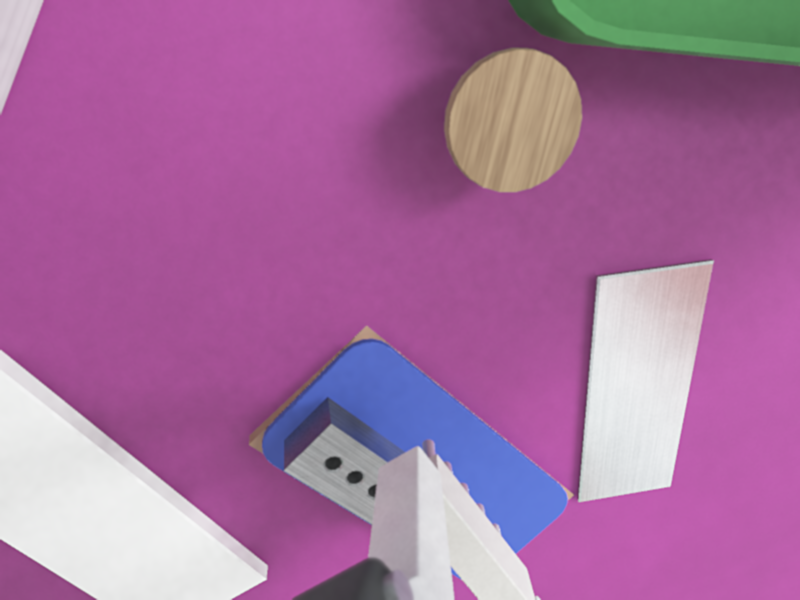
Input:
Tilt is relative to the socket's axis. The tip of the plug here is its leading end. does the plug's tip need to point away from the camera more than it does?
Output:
no

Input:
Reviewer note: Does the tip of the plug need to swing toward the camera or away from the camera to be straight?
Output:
The tip needs to swing 5° toward the camera.

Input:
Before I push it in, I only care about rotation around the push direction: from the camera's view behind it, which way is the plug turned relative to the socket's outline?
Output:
Clockwise

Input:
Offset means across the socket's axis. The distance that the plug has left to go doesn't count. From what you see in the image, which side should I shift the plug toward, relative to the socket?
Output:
The left

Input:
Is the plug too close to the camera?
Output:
Yes.

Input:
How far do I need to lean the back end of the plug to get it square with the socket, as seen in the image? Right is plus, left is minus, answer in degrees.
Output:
10°

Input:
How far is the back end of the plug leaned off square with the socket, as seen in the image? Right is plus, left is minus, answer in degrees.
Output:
-10°
